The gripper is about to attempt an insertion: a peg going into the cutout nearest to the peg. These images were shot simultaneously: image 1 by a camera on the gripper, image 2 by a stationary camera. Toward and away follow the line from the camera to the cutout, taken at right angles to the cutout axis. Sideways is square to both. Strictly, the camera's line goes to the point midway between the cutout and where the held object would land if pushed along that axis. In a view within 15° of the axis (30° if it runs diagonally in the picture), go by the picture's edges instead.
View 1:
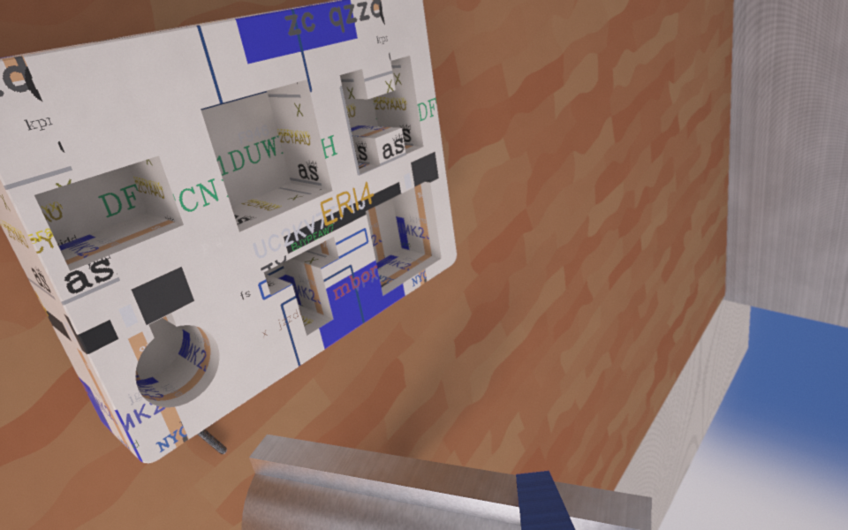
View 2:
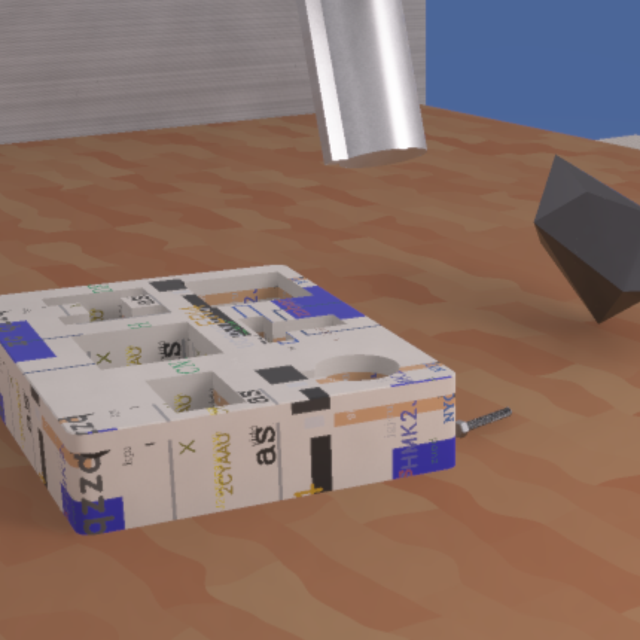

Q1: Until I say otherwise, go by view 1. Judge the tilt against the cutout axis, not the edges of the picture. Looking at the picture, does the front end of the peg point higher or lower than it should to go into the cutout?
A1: lower

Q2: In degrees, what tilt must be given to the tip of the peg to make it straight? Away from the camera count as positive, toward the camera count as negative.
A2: +9°

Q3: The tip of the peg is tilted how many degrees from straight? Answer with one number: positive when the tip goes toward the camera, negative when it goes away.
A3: +9°

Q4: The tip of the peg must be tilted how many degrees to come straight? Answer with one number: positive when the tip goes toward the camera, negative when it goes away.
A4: -9°

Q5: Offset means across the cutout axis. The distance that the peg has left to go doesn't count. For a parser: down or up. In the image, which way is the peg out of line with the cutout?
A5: down

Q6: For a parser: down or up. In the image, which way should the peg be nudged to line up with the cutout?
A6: up
